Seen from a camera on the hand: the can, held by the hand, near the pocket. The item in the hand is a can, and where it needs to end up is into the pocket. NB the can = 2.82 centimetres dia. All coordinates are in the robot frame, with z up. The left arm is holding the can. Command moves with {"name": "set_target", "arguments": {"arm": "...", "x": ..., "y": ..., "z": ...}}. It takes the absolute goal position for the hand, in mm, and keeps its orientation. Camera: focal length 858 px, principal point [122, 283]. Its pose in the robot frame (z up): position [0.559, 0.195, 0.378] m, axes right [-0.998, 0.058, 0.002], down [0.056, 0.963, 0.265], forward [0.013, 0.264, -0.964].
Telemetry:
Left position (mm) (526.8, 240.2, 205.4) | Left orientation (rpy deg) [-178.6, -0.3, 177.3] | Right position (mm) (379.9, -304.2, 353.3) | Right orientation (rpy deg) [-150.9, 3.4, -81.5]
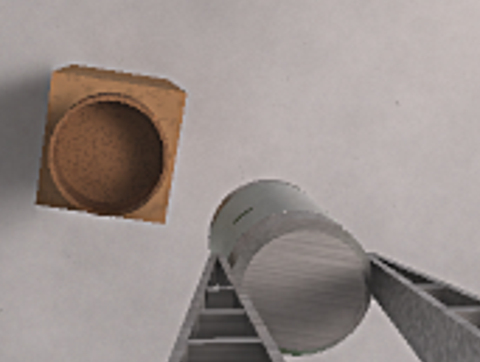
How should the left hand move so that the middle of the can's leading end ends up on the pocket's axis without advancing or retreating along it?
{"name": "set_target", "arguments": {"arm": "left", "x": 564.7, "y": 223.5, "z": 205.4}}

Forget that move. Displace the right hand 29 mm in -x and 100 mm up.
{"name": "set_target", "arguments": {"arm": "right", "x": 350.9, "y": -304.2, "z": 453.3}}
